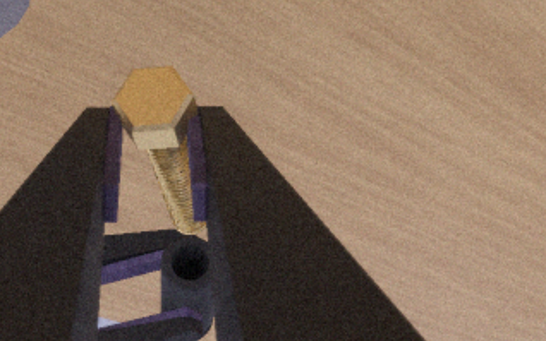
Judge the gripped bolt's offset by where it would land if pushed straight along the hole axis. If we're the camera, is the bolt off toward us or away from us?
away from us
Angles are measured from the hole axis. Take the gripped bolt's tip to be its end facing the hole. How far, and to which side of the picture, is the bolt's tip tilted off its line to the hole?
8.4° to the right
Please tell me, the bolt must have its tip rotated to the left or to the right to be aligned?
To the left.
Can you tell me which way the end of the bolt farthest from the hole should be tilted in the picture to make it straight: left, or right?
Right
